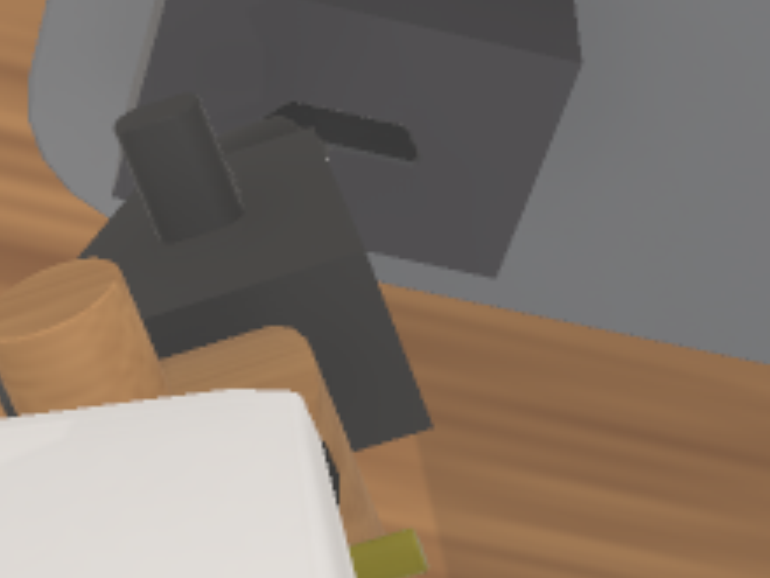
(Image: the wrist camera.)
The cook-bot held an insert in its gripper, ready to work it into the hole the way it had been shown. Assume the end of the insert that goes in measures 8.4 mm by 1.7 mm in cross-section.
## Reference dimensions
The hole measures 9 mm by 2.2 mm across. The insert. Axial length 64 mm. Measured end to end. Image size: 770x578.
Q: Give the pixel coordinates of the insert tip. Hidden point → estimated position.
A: (253, 130)

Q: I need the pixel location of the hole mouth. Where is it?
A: (342, 131)

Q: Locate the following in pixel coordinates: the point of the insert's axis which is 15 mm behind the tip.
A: (233, 257)

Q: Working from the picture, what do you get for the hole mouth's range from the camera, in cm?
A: 12.1 cm

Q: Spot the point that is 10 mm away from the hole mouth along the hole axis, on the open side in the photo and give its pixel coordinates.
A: (339, 251)

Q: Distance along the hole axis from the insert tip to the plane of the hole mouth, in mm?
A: 2.0 mm

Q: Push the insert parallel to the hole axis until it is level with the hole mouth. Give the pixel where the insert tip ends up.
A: (255, 107)

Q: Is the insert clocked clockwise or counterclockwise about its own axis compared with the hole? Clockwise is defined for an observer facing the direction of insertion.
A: counterclockwise

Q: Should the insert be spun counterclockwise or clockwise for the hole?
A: Clockwise

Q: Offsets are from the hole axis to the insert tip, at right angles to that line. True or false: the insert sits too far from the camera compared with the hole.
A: False

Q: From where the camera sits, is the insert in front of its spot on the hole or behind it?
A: in front

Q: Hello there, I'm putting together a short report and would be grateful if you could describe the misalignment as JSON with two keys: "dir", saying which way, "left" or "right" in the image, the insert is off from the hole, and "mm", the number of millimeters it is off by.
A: {"dir": "left", "mm": 4.8}

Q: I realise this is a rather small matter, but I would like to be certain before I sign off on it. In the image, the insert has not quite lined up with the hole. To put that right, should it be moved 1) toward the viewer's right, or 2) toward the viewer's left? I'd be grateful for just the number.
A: 1

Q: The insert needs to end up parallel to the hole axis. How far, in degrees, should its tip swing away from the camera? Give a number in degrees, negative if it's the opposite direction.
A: -14

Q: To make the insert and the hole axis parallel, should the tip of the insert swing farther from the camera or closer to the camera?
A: closer
